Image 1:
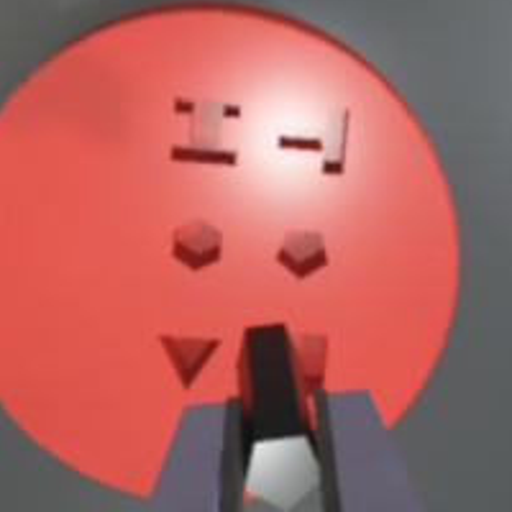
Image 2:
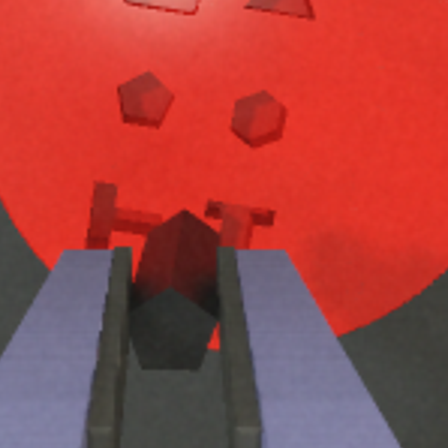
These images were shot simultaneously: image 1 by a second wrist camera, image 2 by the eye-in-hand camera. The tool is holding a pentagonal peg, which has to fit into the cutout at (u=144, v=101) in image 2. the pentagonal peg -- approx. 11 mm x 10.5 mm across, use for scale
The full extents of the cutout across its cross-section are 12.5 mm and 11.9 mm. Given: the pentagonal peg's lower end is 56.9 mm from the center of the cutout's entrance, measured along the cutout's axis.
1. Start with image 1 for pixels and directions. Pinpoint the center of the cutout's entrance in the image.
[302, 253]
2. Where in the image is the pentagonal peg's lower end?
[267, 350]
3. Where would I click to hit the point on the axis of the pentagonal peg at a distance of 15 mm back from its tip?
[274, 405]
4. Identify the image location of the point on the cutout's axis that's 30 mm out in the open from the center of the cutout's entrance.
[307, 322]
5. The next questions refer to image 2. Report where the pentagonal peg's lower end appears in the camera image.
[184, 245]
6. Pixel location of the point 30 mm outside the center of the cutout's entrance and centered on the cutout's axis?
[141, 133]
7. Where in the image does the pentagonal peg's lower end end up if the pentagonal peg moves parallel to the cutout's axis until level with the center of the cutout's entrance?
[177, 150]
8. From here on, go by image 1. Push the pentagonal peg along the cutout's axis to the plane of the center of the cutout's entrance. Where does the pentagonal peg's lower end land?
[268, 210]
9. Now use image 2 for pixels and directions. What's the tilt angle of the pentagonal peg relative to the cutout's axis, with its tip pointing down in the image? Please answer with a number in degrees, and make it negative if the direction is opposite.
1
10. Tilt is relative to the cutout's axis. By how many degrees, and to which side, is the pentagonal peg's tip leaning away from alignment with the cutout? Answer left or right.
5 degrees, right
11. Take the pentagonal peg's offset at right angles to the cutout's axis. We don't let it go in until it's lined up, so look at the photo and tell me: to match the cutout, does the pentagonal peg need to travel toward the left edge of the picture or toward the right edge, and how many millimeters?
Toward the left edge, 6.9 mm
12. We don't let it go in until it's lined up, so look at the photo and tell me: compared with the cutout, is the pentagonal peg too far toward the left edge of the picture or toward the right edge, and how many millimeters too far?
Toward the right edge, 6.9 mm
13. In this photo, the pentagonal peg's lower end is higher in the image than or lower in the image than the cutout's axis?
Lower
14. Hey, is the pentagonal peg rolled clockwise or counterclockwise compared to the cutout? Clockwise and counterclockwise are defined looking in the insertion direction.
Counterclockwise
